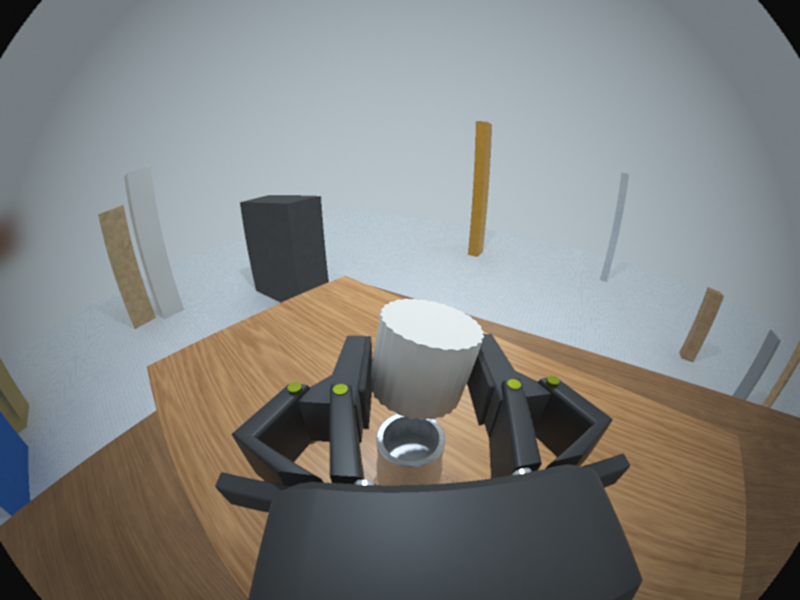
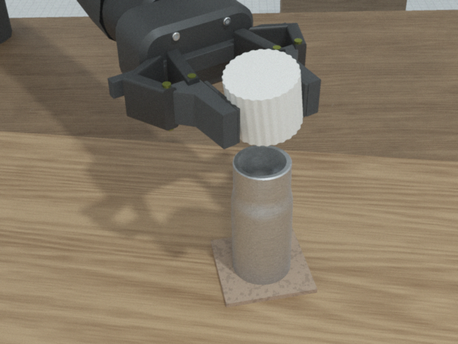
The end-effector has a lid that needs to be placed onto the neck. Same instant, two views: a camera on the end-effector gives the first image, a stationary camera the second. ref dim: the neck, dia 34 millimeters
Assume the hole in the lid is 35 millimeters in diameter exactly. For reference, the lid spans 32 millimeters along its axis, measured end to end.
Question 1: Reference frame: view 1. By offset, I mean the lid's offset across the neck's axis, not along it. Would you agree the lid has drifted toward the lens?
No
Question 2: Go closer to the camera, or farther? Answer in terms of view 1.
Closer.
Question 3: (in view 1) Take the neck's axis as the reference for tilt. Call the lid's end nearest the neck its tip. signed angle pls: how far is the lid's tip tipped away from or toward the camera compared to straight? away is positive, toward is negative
-7°
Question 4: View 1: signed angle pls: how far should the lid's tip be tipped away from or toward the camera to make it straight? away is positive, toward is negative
+7°
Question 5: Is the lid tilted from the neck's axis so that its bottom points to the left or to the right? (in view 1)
Left
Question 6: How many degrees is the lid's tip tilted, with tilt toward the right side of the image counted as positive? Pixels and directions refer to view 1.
-10°
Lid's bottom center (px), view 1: [415, 386]
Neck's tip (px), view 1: [411, 437]
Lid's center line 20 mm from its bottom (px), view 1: [425, 347]
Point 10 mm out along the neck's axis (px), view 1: [411, 425]
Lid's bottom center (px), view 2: [266, 119]
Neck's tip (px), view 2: [262, 161]
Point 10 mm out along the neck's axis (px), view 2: [262, 146]
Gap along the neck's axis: 31.1 mm
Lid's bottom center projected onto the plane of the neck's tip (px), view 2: [265, 165]
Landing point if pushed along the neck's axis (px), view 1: [412, 429]
